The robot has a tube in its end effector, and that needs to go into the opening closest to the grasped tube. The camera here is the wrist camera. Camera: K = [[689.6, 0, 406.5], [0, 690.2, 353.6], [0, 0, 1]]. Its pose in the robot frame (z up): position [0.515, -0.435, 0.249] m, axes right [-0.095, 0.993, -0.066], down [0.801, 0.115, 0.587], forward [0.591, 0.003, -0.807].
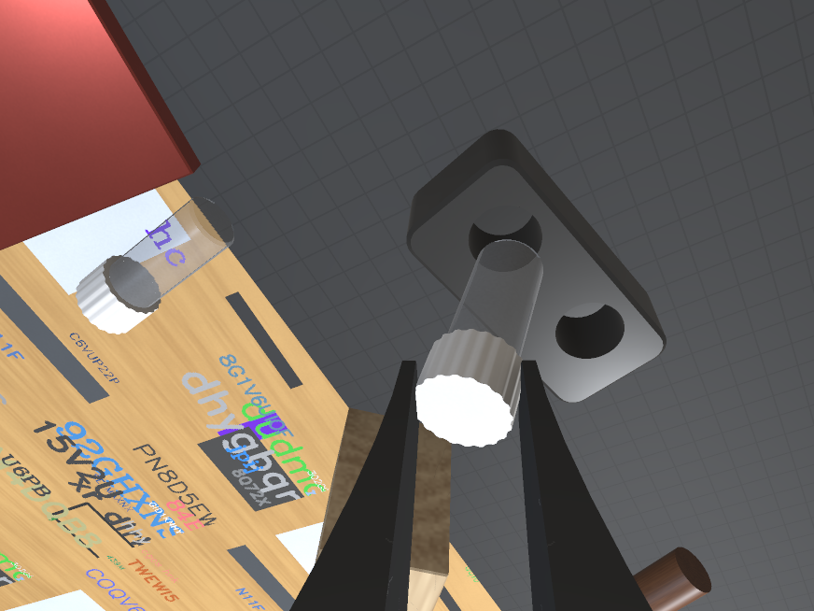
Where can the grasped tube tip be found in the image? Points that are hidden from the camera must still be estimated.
(510, 265)
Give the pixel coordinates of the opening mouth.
(505, 239)
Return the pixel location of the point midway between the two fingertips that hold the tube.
(468, 386)
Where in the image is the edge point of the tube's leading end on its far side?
(513, 289)
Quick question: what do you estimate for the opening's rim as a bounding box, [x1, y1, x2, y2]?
[468, 205, 542, 271]
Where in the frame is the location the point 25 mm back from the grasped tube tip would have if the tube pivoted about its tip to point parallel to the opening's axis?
(516, 316)
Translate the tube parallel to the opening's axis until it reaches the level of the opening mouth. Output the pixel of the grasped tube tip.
(507, 242)
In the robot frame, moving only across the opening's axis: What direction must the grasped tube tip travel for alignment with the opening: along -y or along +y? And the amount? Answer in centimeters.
0.09 cm -y
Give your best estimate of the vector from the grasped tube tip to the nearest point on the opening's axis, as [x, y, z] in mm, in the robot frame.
[-0.9, -0.9, 0.0]
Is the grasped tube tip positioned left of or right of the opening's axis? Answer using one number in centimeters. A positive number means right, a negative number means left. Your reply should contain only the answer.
0.06
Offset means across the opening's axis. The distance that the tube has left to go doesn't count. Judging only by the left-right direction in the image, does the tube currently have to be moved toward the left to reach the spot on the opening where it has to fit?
Yes
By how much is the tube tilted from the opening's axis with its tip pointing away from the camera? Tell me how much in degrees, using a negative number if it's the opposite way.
-5
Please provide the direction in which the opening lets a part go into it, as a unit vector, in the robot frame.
[0.00, 0.00, -1.00]
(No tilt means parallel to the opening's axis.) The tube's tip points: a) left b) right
b
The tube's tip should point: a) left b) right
a
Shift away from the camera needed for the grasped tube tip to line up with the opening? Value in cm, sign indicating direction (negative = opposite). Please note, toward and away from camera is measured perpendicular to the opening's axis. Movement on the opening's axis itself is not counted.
-0.11
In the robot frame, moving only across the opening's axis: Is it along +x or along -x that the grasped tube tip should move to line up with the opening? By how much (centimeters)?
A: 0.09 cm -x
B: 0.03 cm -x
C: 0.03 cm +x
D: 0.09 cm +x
A
